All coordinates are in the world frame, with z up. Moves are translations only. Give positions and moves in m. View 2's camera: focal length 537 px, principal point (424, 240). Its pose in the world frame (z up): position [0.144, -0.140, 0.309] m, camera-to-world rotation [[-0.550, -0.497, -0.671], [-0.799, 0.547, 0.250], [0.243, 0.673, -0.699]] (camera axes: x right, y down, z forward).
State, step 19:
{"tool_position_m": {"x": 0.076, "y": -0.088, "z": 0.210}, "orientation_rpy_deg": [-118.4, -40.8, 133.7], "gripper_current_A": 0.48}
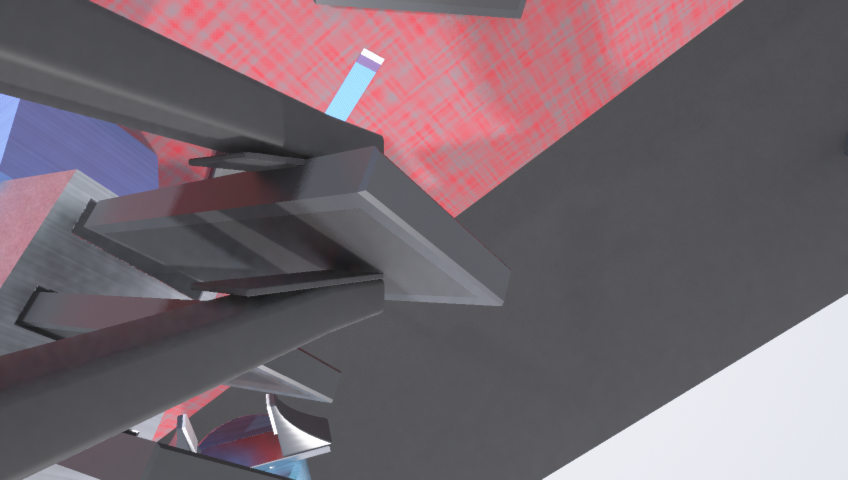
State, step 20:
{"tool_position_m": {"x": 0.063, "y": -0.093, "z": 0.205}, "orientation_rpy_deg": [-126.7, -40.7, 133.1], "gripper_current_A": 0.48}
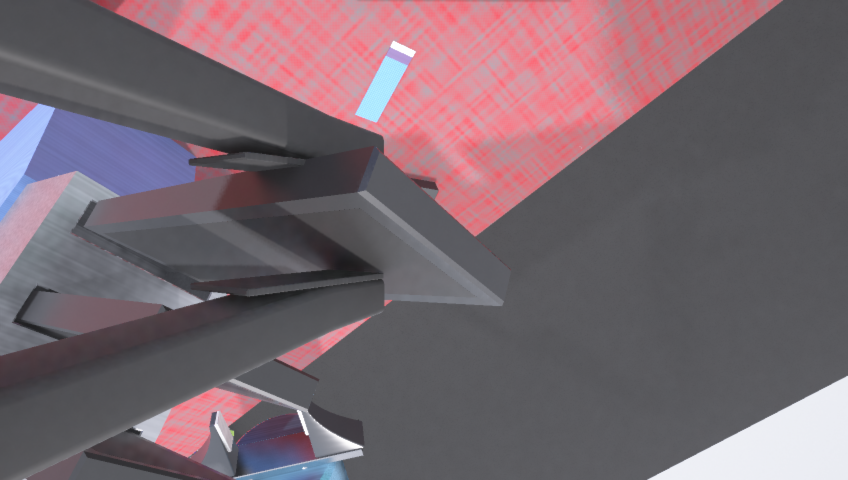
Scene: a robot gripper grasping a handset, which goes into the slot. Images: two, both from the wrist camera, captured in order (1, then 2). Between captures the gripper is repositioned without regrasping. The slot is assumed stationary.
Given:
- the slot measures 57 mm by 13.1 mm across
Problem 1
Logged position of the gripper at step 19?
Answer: {"x": 0.076, "y": -0.088, "z": 0.210}
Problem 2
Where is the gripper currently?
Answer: {"x": 0.063, "y": -0.093, "z": 0.205}
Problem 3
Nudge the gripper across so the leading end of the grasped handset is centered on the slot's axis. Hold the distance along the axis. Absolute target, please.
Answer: {"x": 0.060, "y": -0.092, "z": 0.206}
